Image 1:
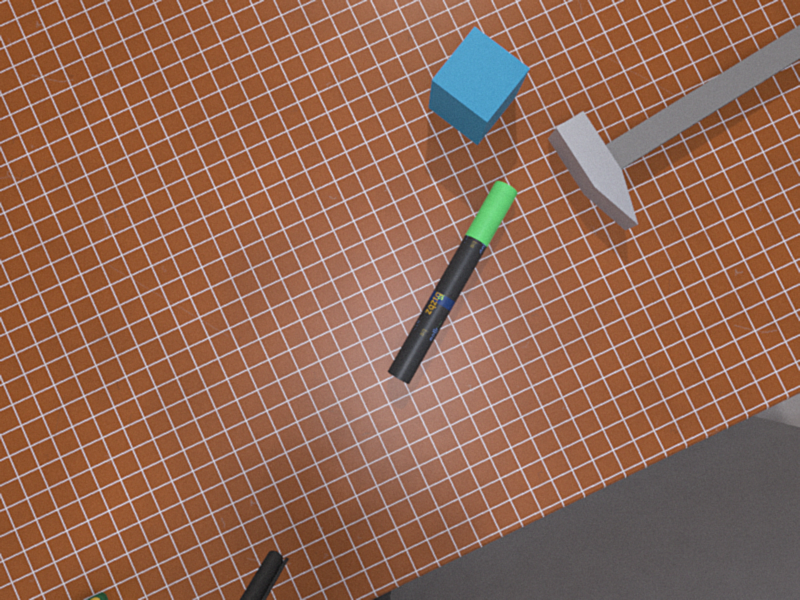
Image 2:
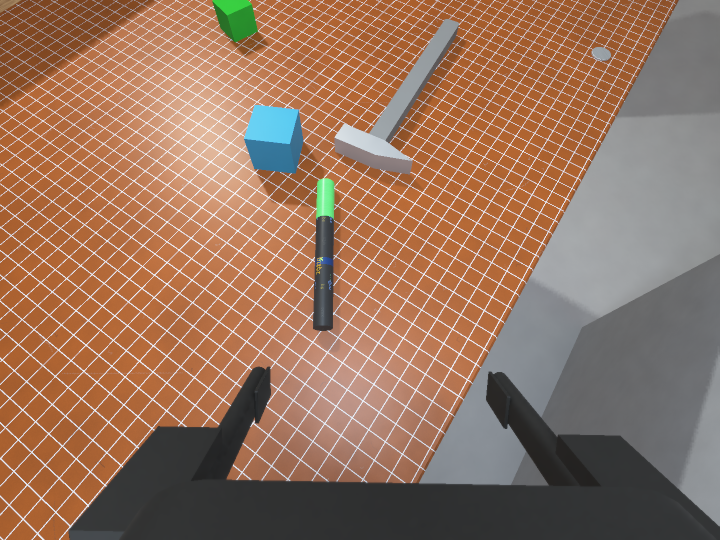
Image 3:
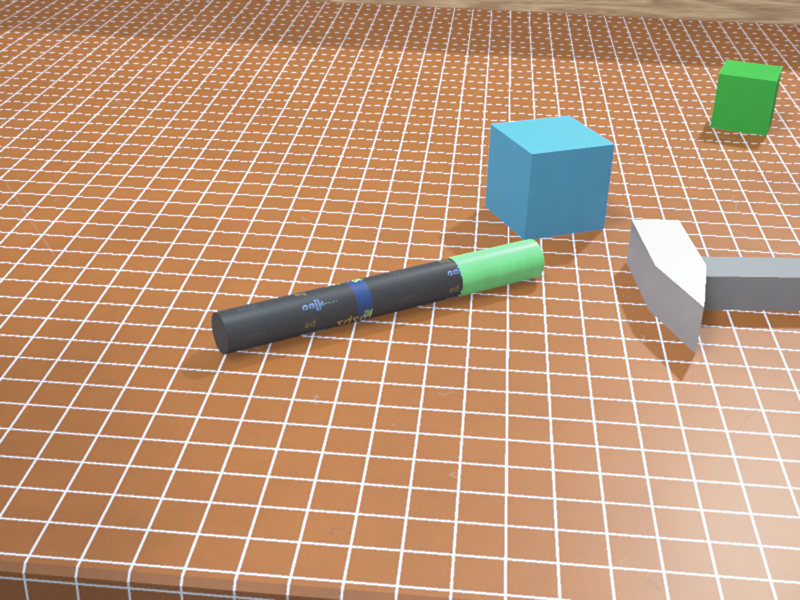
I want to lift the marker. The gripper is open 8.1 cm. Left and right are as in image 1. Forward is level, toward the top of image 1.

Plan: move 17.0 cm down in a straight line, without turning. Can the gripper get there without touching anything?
No
